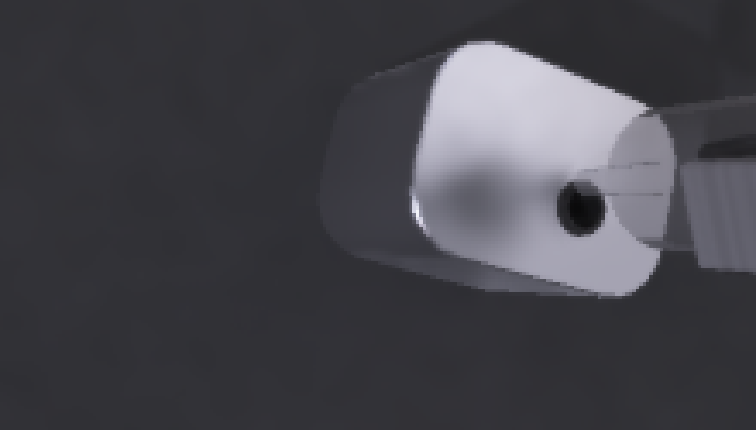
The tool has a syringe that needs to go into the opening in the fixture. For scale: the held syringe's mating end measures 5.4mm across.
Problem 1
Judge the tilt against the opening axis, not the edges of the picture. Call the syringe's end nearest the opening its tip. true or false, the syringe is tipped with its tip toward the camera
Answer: false

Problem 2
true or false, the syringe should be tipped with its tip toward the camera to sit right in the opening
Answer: true

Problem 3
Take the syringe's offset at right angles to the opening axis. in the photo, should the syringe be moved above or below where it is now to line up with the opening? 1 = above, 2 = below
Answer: 2
